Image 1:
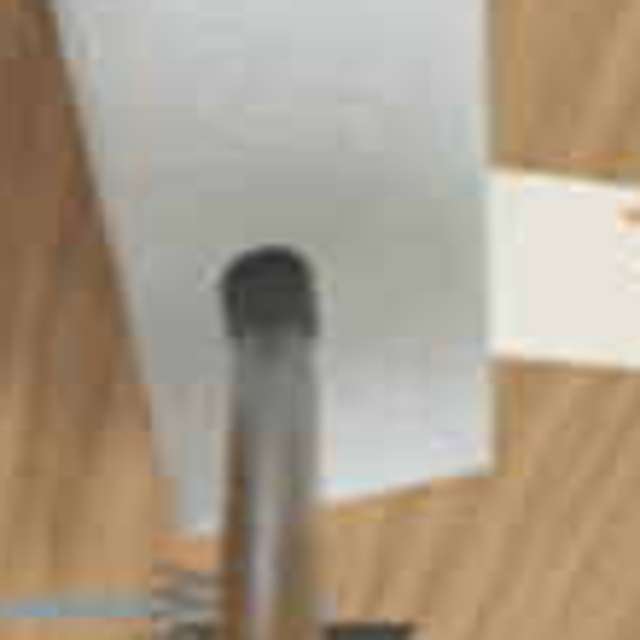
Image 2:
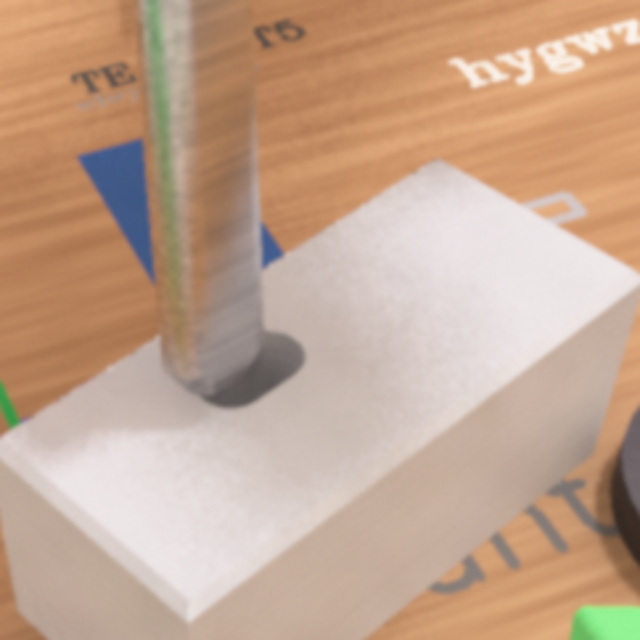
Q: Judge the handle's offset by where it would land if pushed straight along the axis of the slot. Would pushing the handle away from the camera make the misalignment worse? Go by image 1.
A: Yes

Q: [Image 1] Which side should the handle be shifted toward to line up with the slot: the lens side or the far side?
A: the lens side

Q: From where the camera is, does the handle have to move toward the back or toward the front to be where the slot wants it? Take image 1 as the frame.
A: front

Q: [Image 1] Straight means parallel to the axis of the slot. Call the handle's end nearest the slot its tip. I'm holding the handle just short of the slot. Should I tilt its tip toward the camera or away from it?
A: Toward the camera.

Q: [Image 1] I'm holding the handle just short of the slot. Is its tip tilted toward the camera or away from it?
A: Away from the camera.

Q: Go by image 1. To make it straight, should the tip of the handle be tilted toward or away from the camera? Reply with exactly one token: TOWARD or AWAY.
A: TOWARD

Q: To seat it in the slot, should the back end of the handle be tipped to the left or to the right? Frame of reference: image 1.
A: right

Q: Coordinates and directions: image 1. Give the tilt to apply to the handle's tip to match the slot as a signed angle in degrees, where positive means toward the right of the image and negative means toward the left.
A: -11°
